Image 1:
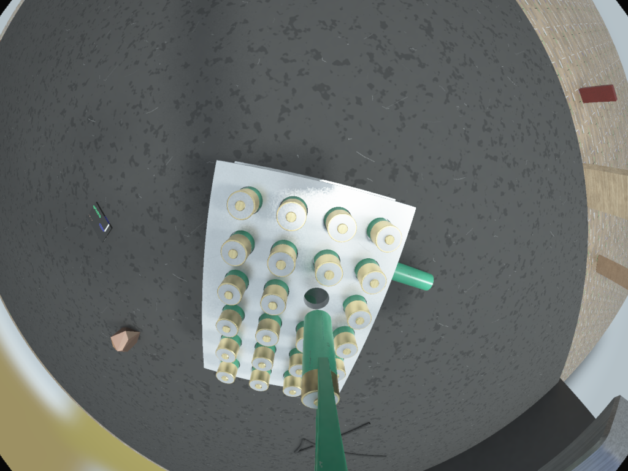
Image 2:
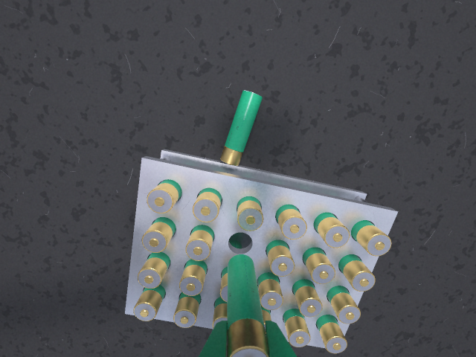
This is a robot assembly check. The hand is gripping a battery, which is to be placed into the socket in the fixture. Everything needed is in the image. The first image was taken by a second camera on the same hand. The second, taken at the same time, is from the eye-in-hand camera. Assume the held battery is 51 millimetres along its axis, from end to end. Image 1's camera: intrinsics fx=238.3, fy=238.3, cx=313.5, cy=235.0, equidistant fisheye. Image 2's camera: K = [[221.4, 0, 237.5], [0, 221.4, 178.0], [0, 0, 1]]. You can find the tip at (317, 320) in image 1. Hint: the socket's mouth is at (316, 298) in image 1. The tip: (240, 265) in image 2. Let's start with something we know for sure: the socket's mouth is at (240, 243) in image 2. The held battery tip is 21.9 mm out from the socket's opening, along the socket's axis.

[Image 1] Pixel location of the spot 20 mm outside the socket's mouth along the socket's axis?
(317, 318)
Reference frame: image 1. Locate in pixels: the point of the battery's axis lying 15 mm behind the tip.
(318, 339)
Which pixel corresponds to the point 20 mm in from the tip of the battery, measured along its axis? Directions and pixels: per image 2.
(243, 293)
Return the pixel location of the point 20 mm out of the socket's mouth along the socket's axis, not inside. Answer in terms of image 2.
(240, 262)
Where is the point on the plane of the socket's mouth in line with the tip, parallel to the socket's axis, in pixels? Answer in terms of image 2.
(240, 243)
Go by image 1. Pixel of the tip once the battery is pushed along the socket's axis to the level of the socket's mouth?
(316, 298)
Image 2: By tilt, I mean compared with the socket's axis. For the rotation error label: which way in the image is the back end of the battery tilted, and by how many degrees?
Right, 2°
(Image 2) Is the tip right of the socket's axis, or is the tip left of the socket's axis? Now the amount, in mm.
0.0 mm
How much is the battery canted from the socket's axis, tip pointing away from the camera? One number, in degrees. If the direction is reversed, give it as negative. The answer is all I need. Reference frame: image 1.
-2
